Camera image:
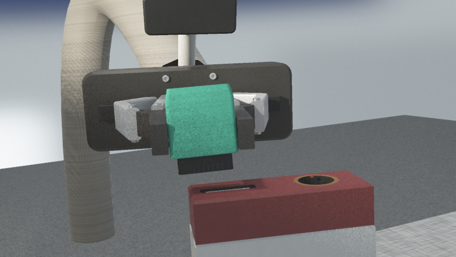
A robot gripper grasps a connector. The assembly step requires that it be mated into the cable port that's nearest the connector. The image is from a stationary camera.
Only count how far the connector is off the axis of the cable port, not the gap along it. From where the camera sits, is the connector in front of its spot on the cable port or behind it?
behind

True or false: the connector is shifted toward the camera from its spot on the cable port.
False

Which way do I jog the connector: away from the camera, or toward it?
toward

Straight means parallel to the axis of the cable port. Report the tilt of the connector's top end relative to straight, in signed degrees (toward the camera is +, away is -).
-4°

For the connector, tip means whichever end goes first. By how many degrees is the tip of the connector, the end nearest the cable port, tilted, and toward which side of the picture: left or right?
2° to the right

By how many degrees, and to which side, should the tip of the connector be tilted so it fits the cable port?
2° to the left

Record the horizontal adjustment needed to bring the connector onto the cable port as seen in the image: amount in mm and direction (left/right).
10.7 mm right

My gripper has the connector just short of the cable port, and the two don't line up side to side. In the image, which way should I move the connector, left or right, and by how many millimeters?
Right, 10.7 mm
